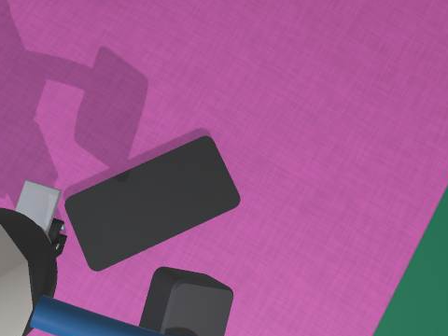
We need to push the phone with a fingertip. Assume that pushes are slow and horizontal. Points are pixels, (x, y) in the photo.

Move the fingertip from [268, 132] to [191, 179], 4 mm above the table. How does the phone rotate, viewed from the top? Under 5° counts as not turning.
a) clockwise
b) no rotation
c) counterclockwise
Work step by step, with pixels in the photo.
In the photo, it goes mostly left.
The center of mass is at [152, 201].
The push's line passes through the center of mass.
Pushing left, through the center of mass, slides it with almost no turn.
Answer: b
